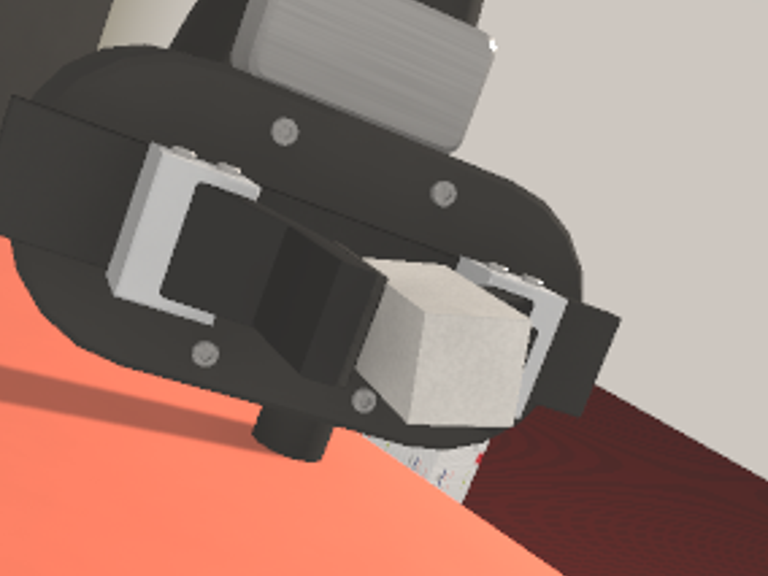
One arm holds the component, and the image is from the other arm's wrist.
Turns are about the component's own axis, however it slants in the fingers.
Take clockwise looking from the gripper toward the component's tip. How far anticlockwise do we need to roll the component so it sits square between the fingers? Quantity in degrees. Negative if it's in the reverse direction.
13.7
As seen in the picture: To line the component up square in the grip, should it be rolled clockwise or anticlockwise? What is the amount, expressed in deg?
13.7° clockwise
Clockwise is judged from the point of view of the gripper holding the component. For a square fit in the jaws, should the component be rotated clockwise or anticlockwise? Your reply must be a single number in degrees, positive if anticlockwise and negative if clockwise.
13.7
